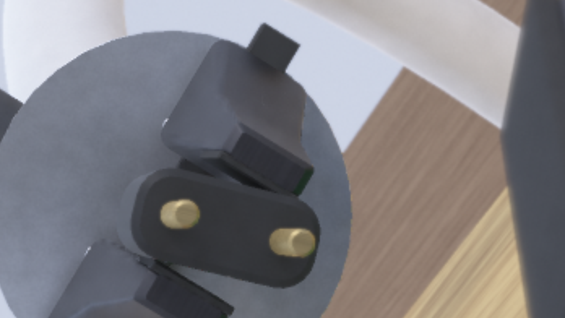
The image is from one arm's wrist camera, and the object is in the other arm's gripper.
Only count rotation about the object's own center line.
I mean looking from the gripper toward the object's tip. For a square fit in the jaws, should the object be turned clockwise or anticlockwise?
Anticlockwise
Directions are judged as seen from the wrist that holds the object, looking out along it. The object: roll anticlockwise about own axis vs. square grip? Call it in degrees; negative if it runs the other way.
-17
